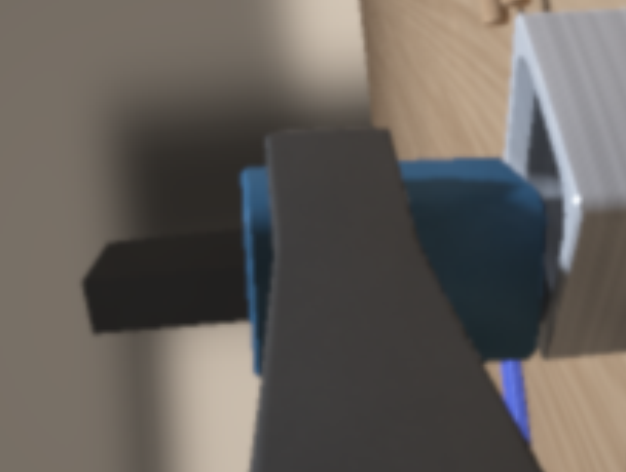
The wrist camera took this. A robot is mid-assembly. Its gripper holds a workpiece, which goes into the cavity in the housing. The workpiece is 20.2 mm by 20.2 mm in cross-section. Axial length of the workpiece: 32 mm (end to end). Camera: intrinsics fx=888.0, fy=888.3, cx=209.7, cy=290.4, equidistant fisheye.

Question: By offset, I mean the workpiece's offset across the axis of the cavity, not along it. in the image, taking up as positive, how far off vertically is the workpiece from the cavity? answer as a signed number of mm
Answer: -7.2 mm
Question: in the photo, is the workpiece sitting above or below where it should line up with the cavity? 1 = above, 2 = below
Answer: 2
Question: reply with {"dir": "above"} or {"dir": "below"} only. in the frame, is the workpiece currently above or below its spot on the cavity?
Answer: {"dir": "below"}
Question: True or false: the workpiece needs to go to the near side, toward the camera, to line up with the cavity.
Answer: True
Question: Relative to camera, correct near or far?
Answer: Near
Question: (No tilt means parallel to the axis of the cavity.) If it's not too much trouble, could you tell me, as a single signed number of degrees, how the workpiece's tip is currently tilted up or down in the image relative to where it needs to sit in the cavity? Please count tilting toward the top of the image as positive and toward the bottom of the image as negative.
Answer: -2.1°
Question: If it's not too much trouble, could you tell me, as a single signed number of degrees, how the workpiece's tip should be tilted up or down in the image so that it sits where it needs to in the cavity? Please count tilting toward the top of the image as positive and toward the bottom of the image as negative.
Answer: +2.1°
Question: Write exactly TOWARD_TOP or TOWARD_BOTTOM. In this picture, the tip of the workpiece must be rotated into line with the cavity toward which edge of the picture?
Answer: TOWARD_TOP
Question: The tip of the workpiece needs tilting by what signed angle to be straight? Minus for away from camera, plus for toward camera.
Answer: +6.9°
